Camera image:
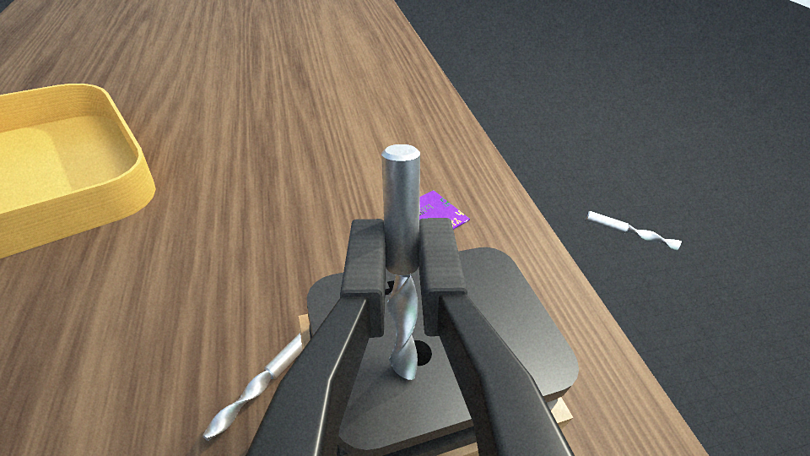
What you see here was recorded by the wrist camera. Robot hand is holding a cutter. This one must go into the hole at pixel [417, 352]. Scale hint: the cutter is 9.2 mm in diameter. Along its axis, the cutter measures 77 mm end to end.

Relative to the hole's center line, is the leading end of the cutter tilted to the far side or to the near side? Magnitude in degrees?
11° to the near side

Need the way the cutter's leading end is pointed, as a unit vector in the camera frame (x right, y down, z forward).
[0.01, 0.85, 0.52]

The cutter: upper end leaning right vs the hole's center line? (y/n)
no

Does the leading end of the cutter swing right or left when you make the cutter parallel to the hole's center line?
left

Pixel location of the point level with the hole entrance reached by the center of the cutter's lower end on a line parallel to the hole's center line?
(403, 373)

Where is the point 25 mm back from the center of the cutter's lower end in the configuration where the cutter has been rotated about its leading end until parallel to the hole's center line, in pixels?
(412, 329)

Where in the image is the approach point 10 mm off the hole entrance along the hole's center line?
(421, 337)

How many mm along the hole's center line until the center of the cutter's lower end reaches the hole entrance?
1 mm

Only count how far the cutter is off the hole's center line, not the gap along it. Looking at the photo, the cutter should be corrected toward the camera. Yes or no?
No

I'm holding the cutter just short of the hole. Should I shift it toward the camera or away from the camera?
I should shift it away from the camera.

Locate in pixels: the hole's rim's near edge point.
(414, 365)

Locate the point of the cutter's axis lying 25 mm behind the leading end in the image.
(402, 314)

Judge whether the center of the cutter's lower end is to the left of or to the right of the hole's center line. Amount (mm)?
3 mm left
